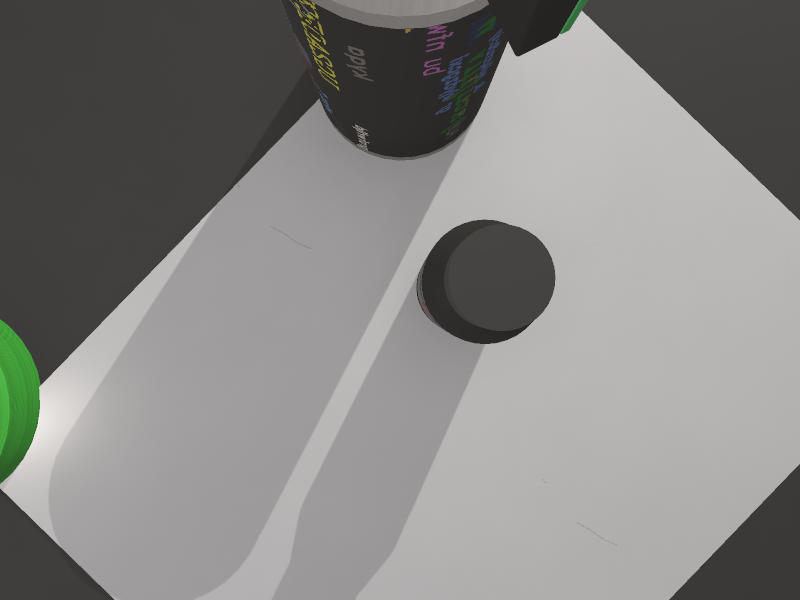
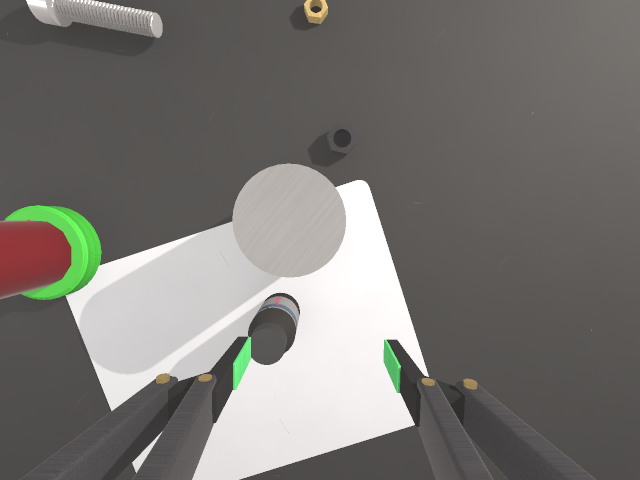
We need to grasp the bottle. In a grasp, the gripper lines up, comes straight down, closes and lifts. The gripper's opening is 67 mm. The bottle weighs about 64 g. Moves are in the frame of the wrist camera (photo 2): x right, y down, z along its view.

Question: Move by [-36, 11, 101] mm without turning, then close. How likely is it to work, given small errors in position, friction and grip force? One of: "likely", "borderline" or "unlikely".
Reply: borderline
